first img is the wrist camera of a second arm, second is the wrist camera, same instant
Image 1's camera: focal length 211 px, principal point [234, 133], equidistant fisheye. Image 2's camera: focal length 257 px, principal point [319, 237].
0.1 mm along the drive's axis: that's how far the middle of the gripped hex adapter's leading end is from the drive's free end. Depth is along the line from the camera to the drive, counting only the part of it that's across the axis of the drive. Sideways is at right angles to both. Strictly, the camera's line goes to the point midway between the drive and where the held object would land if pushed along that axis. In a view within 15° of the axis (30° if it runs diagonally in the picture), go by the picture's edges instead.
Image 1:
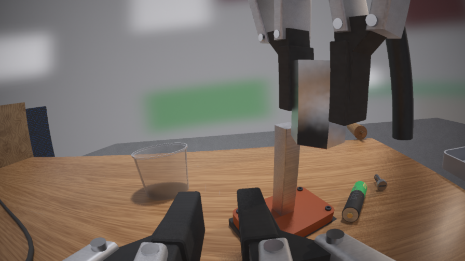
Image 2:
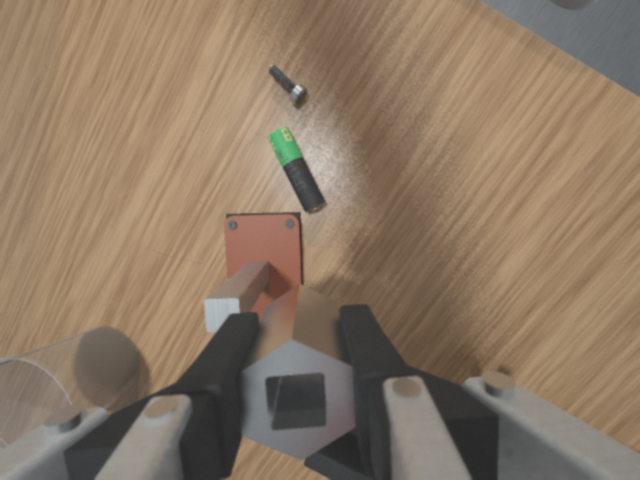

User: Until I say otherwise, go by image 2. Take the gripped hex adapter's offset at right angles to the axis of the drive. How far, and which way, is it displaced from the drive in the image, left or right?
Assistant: 28.3 mm right
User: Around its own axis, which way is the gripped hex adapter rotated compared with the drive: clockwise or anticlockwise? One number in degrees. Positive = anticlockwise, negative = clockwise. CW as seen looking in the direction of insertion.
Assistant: 2.1
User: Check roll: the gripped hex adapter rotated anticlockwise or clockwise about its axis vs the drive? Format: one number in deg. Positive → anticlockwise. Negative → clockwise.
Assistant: 2.1
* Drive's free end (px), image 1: [287, 125]
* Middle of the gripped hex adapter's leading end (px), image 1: [317, 139]
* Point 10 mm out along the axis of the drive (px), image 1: [288, 110]
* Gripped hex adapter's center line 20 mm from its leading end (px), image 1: [319, 101]
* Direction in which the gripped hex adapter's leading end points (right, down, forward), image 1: [0.05, 0.95, 0.30]
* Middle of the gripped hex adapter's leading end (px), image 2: [302, 321]
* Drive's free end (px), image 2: [222, 315]
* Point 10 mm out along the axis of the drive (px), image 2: [212, 327]
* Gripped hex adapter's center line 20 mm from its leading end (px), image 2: [300, 351]
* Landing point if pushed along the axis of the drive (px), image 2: [302, 321]
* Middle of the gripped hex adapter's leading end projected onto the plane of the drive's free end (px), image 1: [317, 139]
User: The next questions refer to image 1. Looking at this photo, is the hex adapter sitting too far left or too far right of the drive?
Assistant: It's sitting too far right.
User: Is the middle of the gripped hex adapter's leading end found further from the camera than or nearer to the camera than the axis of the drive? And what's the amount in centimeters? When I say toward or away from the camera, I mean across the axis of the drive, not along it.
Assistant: 2.42 cm nearer
